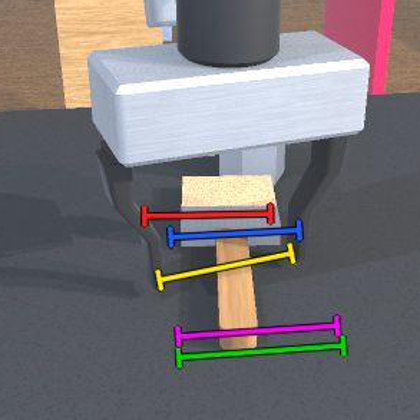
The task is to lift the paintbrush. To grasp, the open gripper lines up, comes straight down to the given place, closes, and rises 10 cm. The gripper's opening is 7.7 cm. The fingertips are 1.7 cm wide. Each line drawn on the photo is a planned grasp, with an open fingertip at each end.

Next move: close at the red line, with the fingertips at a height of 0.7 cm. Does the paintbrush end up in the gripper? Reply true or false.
false
